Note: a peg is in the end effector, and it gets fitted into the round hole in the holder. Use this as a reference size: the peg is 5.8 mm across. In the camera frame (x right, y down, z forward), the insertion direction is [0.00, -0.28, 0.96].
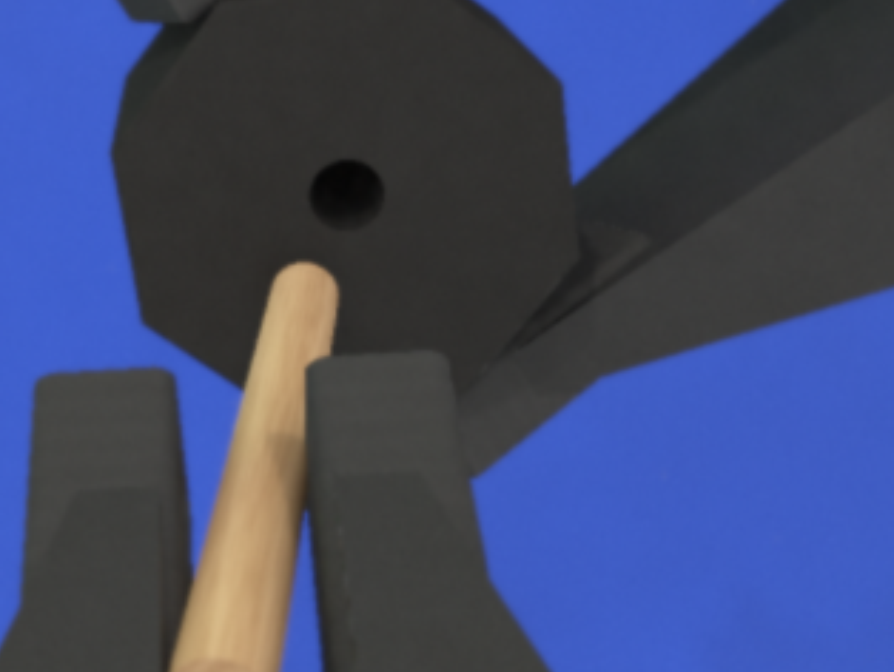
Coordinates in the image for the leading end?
[304, 294]
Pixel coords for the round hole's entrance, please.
[346, 195]
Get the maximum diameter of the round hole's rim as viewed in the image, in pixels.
76 px
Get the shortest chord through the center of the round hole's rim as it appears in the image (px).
71 px
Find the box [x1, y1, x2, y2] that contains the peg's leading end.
[271, 263, 337, 324]
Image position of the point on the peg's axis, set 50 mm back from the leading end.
[231, 642]
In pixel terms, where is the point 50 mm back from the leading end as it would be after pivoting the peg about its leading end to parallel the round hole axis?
[367, 634]
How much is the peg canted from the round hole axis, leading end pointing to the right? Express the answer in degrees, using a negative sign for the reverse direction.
9
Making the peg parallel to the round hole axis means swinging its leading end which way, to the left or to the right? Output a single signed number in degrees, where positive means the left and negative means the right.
9
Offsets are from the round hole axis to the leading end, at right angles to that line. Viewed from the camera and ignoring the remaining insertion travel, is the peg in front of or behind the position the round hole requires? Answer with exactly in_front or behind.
behind
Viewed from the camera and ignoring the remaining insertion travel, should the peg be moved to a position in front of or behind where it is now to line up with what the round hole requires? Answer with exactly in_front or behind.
in_front
